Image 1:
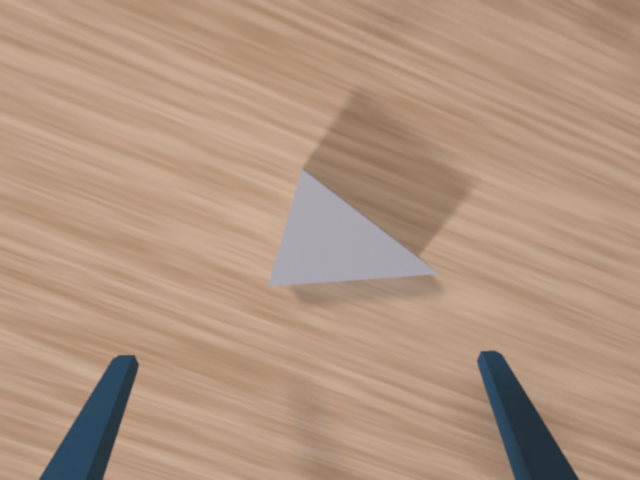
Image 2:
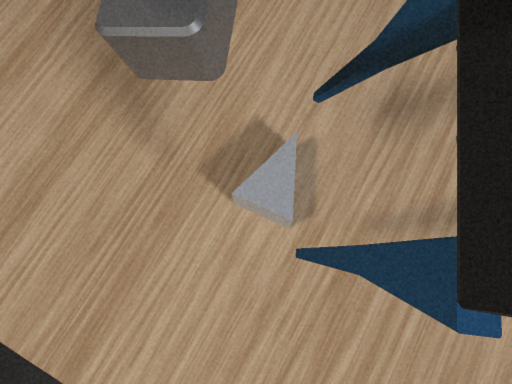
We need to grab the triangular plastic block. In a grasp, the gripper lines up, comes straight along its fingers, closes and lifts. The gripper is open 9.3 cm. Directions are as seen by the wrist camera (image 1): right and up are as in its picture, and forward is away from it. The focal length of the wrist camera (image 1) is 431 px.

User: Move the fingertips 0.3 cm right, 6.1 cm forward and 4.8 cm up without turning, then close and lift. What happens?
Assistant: It slips out of the fingers as they lift.

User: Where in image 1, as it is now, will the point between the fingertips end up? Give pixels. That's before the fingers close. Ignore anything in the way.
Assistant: [321, 200]

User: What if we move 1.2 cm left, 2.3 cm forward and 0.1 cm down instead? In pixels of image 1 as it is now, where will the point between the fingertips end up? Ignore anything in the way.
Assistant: [272, 340]

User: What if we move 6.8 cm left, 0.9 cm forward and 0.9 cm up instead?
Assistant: [79, 319]
